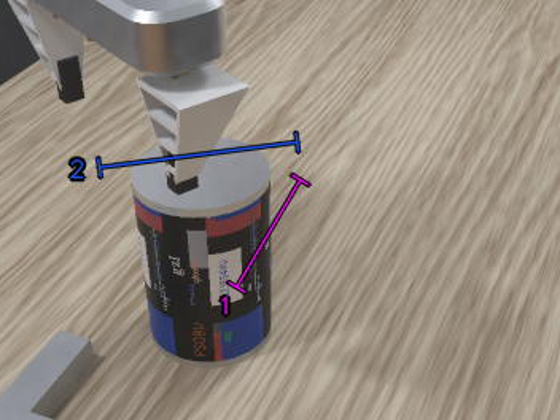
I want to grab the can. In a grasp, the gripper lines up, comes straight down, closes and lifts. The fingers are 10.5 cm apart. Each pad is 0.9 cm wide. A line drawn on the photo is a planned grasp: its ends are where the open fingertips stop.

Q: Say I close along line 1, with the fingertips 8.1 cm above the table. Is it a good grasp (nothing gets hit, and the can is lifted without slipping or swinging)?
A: No
